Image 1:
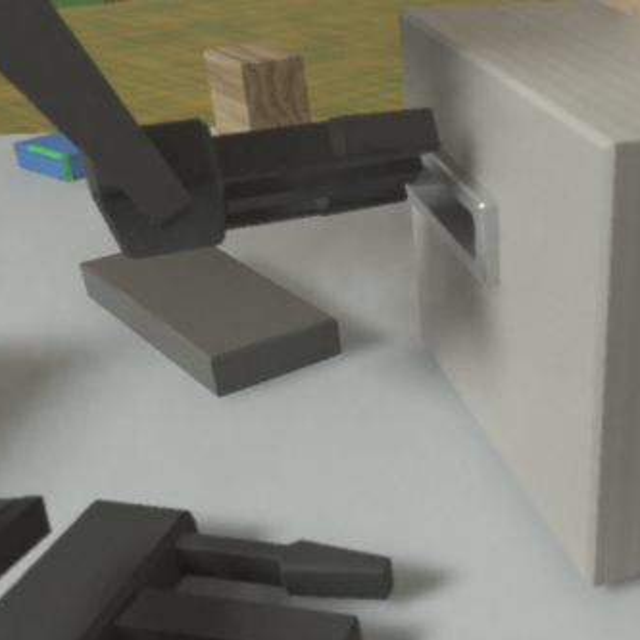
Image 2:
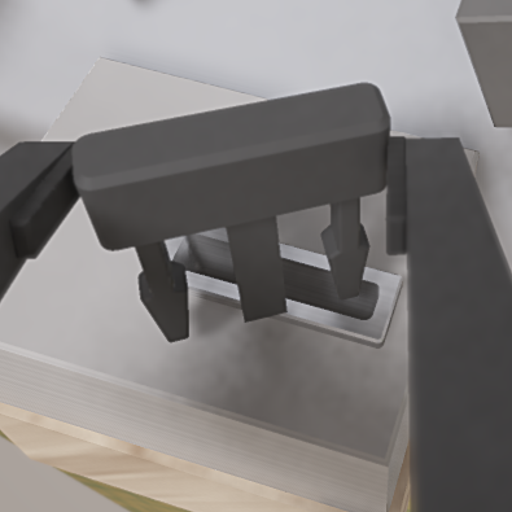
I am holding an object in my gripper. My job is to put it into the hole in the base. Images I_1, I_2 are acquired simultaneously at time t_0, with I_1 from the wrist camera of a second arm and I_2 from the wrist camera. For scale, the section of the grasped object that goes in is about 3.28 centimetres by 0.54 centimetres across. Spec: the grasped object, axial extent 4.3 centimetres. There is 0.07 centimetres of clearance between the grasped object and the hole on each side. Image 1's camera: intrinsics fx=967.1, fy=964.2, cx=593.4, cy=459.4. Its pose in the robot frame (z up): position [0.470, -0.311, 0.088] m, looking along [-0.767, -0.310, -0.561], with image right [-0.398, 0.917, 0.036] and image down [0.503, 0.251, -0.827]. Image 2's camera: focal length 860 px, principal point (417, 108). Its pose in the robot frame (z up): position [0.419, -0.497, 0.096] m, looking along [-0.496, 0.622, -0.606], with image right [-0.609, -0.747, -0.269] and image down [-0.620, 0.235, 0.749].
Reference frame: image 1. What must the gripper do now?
Tilt the object's back end 3 degrees up in the image, pivoting on its leading end. Roll it 33 degrees clockwise, as seen from its back end. Move the object 6.2 mm down in the image and 1.4 mm farther from the camera. Then guide it straight in.
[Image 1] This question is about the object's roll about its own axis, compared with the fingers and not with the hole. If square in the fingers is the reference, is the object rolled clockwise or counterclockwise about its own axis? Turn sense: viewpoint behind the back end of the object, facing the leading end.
Counterclockwise
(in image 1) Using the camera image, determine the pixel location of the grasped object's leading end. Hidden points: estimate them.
(416, 158)
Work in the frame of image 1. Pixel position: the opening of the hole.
(438, 200)
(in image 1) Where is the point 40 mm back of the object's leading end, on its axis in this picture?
(123, 202)
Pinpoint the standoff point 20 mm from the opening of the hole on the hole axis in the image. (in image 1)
(303, 215)
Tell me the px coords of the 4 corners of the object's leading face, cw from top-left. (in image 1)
(431, 105), (441, 146), (405, 202), (396, 169)
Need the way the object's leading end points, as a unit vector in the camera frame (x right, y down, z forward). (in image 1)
[0.91, -0.25, 0.34]
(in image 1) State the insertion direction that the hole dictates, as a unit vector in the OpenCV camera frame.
[0.91, -0.21, 0.37]
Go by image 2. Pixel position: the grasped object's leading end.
(263, 303)
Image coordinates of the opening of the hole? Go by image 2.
(275, 275)
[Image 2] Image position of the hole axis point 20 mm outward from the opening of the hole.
(263, 210)
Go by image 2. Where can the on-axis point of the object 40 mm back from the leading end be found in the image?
(237, 141)
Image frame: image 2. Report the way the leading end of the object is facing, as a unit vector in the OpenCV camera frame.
[-0.06, 0.66, 0.75]
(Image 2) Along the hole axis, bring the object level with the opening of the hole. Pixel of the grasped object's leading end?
(264, 311)
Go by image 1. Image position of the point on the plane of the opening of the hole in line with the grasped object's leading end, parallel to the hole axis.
(434, 157)
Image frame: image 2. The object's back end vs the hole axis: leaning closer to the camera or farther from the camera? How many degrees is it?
Farther, 2 degrees
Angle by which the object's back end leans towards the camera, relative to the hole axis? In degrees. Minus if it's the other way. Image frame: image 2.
-2
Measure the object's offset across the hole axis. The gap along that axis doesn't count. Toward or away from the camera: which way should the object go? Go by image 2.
Away from the camera
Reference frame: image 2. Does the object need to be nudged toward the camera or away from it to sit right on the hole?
Away from it
